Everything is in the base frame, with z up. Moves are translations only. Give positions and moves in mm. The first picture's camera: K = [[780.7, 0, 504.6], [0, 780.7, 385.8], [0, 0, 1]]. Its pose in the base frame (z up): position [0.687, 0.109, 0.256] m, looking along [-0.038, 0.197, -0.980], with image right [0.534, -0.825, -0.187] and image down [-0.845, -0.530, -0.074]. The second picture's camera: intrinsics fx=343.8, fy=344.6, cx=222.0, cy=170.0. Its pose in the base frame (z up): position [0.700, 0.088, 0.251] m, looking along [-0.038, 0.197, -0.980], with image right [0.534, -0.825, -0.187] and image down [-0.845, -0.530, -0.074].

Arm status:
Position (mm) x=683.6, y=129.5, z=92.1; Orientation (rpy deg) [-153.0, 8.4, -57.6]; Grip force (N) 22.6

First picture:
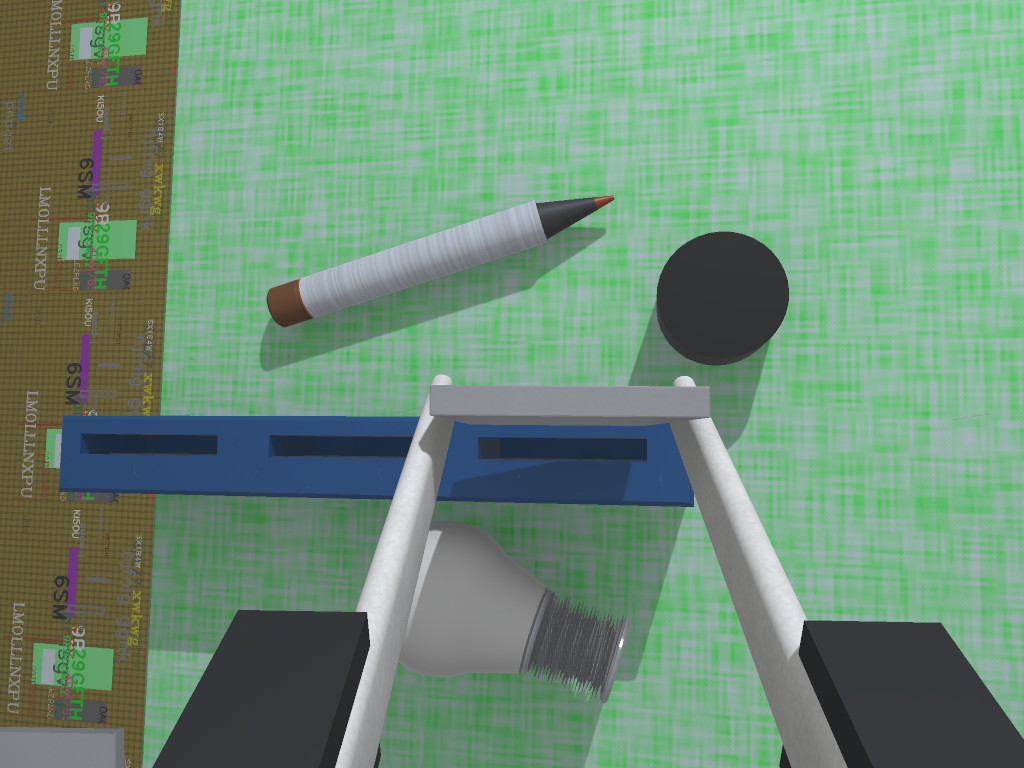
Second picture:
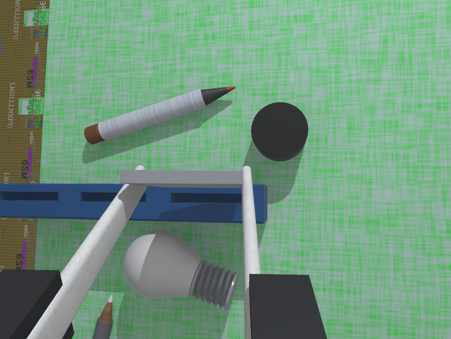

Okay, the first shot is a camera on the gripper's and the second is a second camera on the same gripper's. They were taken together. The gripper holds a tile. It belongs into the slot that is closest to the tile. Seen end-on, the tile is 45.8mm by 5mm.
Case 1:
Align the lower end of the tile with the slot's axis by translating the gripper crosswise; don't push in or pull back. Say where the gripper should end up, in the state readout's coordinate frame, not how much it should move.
x=676.1, y=124.8, z=92.1
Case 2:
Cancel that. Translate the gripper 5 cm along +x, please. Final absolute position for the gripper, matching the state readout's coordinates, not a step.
x=733.6, y=129.5, z=92.1
